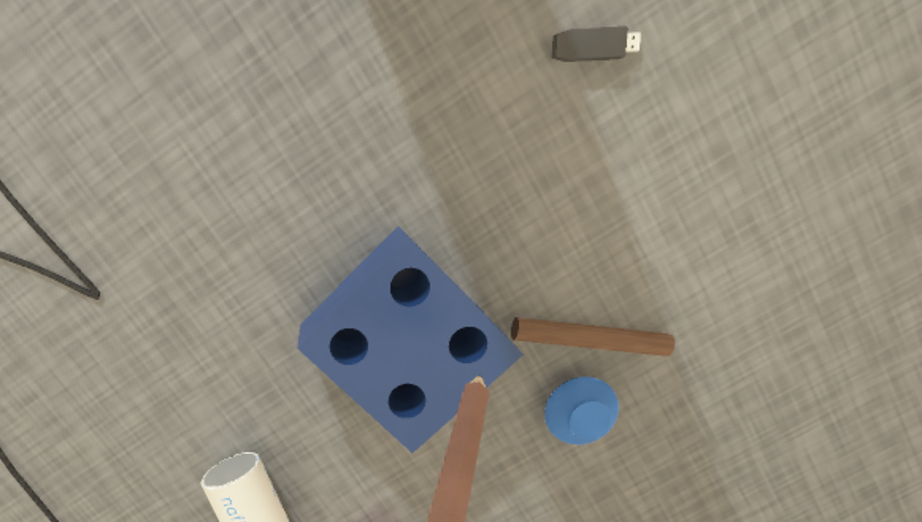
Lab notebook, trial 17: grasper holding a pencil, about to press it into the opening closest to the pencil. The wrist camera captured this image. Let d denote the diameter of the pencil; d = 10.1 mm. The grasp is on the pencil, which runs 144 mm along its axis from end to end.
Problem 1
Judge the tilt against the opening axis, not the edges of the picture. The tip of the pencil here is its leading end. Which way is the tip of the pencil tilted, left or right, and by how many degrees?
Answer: Right, 17.7 degrees
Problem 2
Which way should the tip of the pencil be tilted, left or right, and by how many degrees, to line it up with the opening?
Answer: Left, 17.7 degrees
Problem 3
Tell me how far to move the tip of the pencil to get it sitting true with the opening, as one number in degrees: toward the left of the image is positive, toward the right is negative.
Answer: 17.7°
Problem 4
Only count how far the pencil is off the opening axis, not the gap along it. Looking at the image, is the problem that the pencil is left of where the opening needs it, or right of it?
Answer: It's left of it.
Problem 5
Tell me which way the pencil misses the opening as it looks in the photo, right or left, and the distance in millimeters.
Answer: Left, 3.9 millimeters
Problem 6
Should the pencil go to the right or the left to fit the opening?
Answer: It should go to the right.
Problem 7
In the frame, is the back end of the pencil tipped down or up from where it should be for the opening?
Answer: down
